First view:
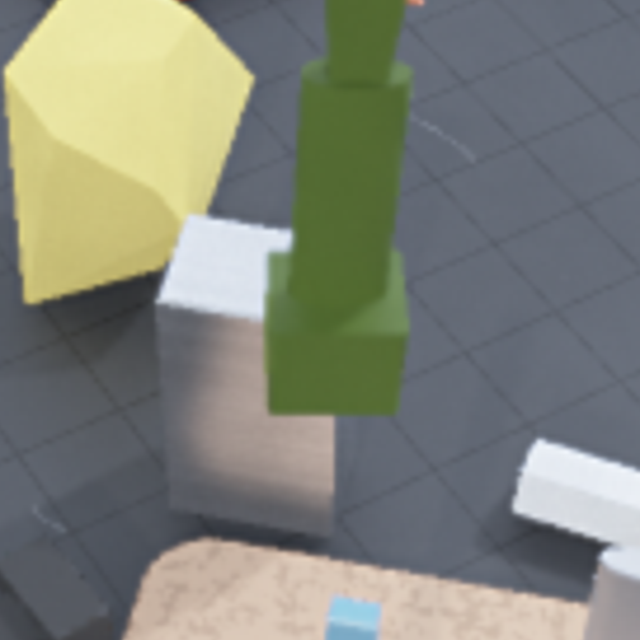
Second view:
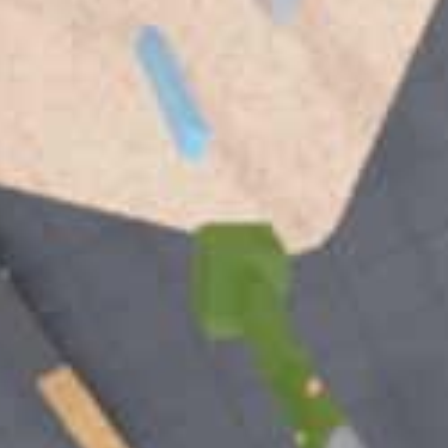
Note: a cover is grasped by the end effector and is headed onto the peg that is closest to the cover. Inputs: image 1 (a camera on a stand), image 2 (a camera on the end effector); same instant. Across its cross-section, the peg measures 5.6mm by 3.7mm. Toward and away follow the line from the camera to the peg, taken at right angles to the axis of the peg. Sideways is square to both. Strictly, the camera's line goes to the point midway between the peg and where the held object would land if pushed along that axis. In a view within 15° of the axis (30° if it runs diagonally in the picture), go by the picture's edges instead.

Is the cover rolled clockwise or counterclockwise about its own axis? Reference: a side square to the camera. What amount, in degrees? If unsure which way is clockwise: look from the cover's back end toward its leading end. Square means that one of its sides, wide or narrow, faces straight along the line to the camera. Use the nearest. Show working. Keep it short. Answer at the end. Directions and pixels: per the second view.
Across its leading end, its midline runs from (193, 263) to (267, 261)
Square to the camera, that would run from (196, 279) to (264, 245)
So it's rolled about 29° clockwise
Final answer: 29° clockwise
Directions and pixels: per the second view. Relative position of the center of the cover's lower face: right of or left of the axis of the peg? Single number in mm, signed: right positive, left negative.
-2.4
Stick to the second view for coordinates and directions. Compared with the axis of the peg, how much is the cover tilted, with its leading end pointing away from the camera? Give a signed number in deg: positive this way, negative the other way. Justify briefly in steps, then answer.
If it were straight, the cover would be seen about 28° from end-on
It's seen about 26° from end-on
Its back end leans 28 - 26 = 2° toward the camera, so its leading end points away from the camera
Final answer: 2
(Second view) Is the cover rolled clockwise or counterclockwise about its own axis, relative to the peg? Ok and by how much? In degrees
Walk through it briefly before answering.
Across its leading end, its midline runs from (193, 263) to (267, 261)
Matched to the peg, that would run from (195, 254) to (264, 270)
So it's rolled about 16° counterclockwise
Final answer: 16° counterclockwise
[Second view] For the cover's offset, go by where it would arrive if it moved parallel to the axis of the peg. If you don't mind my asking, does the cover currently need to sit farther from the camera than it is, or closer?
closer
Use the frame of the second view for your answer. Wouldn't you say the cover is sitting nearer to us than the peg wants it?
No
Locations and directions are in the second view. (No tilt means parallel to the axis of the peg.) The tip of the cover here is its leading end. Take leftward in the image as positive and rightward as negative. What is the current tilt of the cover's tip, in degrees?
2°
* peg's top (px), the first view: (353, 610)
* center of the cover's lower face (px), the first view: (329, 375)
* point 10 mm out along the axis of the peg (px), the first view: (356, 557)
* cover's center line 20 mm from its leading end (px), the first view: (343, 228)
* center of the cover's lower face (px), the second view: (230, 262)
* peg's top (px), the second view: (196, 146)
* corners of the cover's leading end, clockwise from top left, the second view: (196, 222), (271, 220), (263, 301), (190, 303)
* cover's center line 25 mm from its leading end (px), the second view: (269, 337)
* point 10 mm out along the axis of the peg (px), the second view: (206, 168)
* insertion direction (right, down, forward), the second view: [-0.02, -0.52, 0.85]
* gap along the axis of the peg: 38.6 mm
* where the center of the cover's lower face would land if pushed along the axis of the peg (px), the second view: (188, 164)
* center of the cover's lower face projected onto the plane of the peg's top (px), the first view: (324, 604)
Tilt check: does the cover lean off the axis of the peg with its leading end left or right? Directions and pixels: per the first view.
left
